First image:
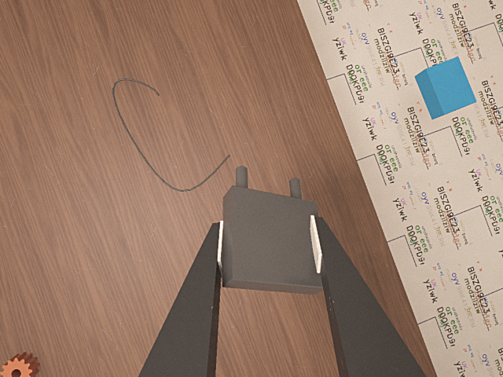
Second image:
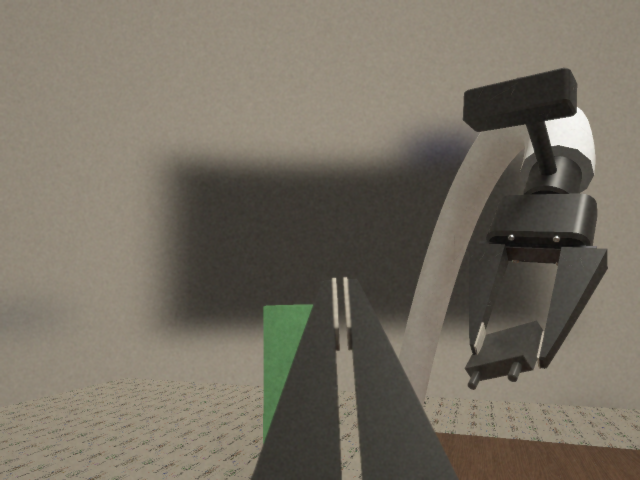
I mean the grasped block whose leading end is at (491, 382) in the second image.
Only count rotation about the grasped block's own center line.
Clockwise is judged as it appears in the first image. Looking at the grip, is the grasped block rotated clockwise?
yes
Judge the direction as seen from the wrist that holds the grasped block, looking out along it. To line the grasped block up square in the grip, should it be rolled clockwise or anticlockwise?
anticlockwise
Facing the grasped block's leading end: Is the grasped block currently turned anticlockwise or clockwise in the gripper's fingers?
anticlockwise
